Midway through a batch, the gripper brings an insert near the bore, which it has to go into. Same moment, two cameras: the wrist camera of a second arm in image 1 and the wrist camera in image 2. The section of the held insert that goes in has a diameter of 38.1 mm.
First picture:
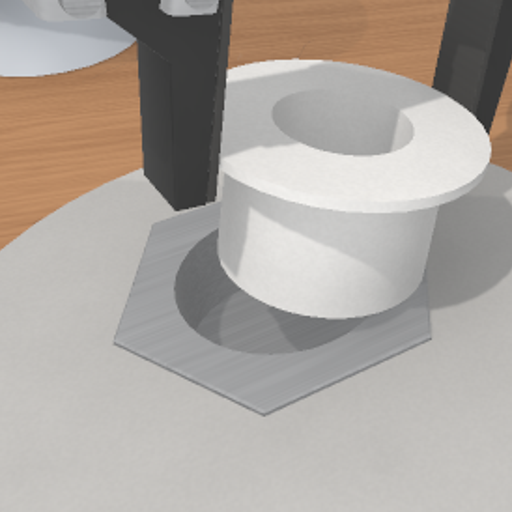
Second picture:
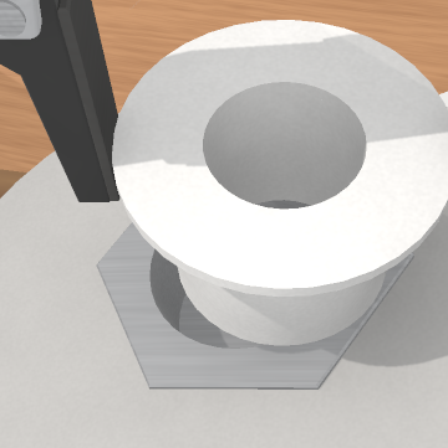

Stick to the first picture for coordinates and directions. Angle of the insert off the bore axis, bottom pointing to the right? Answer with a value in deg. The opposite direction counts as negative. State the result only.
-10
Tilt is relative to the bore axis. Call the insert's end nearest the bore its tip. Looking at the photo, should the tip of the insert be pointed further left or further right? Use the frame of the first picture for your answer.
It should be pointed further right.
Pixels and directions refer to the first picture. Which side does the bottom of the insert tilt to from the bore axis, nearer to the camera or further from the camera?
nearer
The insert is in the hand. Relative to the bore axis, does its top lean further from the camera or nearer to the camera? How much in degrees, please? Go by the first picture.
5 degrees further
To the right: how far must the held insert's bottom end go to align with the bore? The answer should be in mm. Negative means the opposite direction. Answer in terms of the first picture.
-7.8
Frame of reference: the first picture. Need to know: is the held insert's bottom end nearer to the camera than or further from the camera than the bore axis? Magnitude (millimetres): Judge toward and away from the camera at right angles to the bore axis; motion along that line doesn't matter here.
1.1 mm further
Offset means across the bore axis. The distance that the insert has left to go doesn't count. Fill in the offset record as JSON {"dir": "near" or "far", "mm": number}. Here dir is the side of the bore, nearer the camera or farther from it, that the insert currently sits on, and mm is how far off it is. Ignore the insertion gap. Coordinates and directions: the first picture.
{"dir": "far", "mm": 1.1}
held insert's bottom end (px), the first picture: (323, 251)
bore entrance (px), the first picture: (282, 274)
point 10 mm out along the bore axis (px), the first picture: (278, 233)
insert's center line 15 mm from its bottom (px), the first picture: (334, 181)
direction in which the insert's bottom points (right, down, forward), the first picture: [-0.19, 0.87, 0.45]
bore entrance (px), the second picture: (247, 258)
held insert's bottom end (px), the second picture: (282, 254)
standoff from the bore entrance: 3.9 mm
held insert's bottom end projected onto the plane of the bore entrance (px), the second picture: (285, 266)
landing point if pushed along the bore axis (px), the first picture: (324, 266)
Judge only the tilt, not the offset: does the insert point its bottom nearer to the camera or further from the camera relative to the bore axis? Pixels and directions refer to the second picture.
further
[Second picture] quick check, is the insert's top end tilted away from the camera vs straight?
no
